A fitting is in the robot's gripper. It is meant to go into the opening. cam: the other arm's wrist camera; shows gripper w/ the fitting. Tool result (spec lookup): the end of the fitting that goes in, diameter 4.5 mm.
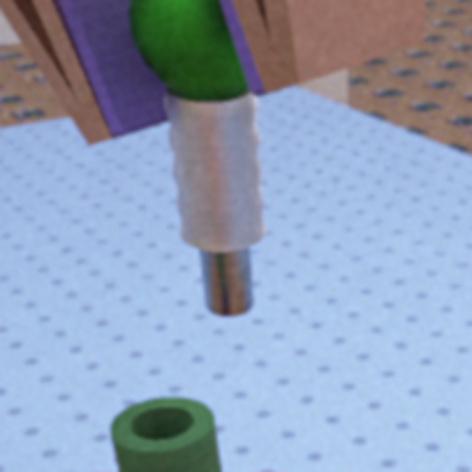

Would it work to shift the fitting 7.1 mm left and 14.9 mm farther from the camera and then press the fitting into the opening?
No. That move goes the wrong way. Swing the fitting's rear end 5° farther from the camera, pivoting on its leading end. Move the fitting 7.1 mm left and 14.9 mm closer to the camera. Then push it straight in.
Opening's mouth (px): [162, 423]
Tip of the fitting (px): [229, 305]
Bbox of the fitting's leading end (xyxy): [205, 292, 254, 317]
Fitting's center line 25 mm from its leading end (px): [203, 20]
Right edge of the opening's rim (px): [194, 419]
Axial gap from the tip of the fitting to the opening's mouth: 2.6 mm
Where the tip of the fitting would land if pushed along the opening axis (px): [233, 330]
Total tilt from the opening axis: 5°
